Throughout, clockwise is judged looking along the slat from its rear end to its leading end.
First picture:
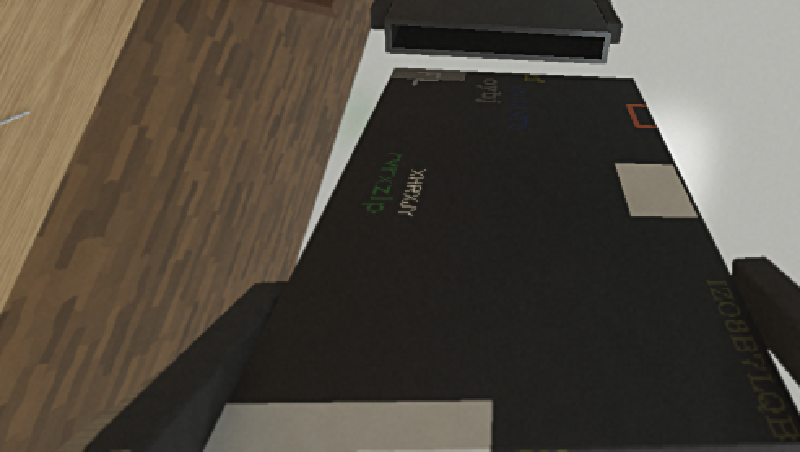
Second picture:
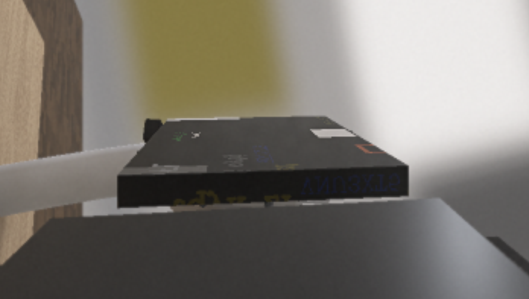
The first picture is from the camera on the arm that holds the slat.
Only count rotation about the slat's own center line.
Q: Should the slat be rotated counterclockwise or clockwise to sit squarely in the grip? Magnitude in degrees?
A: 4° counterclockwise

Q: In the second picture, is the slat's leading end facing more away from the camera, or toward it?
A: Toward
